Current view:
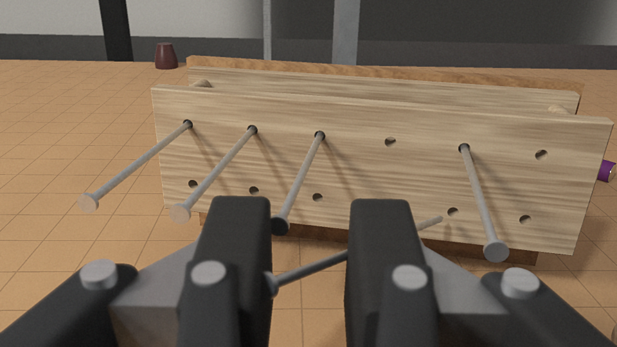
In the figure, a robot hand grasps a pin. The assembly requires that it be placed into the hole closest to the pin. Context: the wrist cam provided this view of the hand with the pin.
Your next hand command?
Tilt the pin's tail end 20° right and 24° to the far side, pivoting on its leading end. Move the pin 0.3 cm right and 0.1 cm to the far side. Then guide it straight in.
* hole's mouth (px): (453, 212)
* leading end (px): (442, 217)
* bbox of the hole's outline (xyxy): [447, 207, 458, 216]
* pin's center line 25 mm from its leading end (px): (405, 232)
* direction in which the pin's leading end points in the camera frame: [0.58, -0.06, 0.81]
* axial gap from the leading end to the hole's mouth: 0.4 cm
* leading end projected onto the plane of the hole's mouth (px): (441, 210)
